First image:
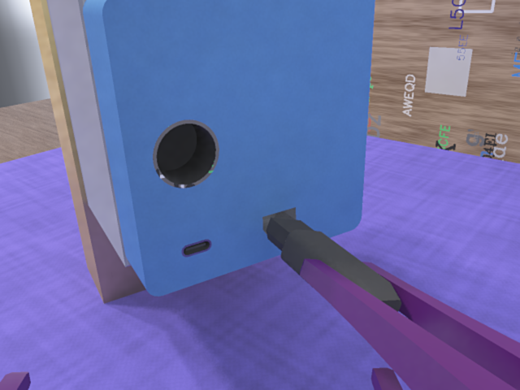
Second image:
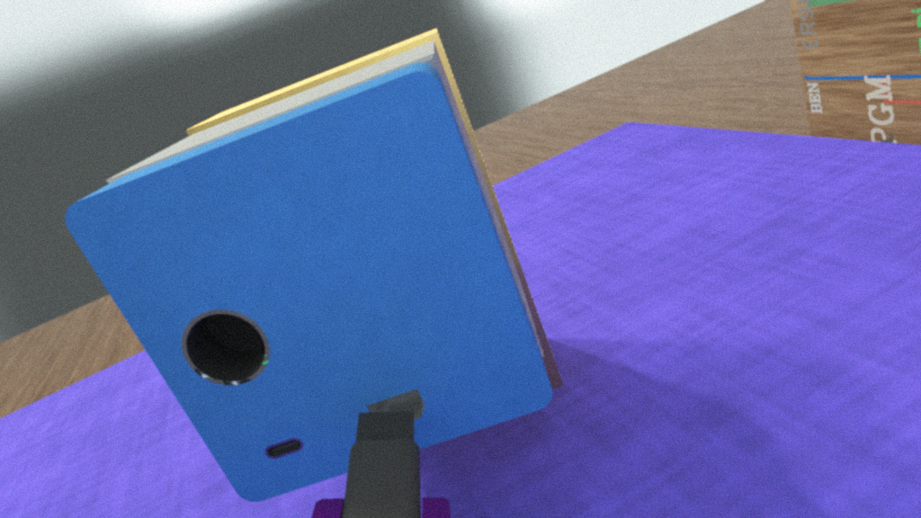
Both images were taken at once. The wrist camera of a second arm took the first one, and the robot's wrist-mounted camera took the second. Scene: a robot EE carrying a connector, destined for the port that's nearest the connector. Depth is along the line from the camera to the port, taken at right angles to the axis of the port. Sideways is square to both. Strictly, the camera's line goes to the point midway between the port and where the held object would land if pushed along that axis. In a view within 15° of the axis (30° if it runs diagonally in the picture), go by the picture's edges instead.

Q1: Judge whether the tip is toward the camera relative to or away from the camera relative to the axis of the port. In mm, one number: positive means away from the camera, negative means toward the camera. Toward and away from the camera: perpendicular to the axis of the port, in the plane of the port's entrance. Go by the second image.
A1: 0.7
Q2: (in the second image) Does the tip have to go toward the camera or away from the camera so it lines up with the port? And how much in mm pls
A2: Toward, 0.7 mm
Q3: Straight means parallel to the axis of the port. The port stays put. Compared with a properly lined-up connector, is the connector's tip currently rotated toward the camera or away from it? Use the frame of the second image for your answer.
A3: The tip is rotated 3° toward the camera.
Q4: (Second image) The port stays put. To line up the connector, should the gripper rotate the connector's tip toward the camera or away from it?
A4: Rotate the tip 3° away from the camera.
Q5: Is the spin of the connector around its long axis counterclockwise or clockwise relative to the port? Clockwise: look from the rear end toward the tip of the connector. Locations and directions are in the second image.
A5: Clockwise
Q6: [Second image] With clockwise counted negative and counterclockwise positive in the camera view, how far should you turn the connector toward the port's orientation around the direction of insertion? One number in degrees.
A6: +21°
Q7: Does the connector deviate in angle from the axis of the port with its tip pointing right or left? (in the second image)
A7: Left
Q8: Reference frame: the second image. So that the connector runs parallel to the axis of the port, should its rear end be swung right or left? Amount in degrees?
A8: Left, 2°
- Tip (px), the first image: (281, 228)
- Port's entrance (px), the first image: (279, 222)
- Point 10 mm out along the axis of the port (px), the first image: (296, 234)
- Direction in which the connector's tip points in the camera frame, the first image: [-0.51, -0.39, 0.76]
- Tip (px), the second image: (387, 424)
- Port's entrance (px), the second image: (398, 410)
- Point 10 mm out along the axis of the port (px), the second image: (395, 436)
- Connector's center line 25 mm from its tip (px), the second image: (382, 506)
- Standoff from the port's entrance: 4.9 mm
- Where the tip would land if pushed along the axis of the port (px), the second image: (388, 411)
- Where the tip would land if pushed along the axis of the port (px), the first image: (273, 223)
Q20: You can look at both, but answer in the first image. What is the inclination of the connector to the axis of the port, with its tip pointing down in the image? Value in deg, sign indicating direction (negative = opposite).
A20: -2
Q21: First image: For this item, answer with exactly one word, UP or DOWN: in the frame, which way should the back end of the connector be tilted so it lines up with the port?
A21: UP
